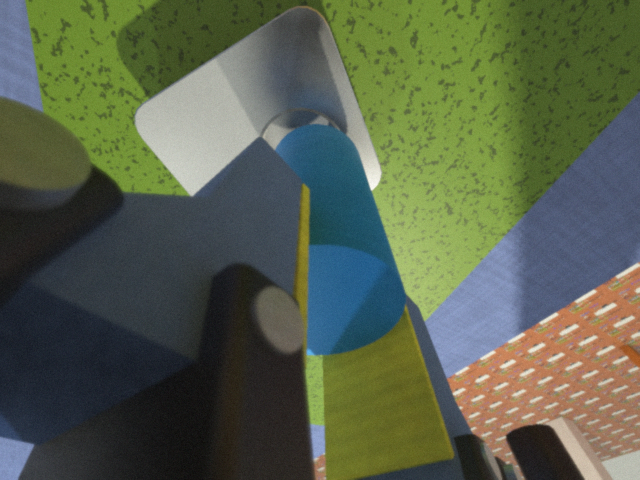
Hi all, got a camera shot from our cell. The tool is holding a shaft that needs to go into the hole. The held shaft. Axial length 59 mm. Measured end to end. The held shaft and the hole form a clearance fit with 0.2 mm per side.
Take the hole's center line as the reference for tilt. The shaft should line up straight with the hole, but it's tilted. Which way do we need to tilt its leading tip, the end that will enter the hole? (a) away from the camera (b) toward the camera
a
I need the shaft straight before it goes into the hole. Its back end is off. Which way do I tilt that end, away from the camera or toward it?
Toward the camera.
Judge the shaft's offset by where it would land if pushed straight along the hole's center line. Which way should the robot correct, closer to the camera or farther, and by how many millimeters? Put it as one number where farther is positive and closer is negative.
-0.9 mm
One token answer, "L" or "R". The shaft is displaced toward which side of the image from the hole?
R
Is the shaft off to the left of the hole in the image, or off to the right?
It's off to the right.
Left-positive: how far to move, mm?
5.3 mm
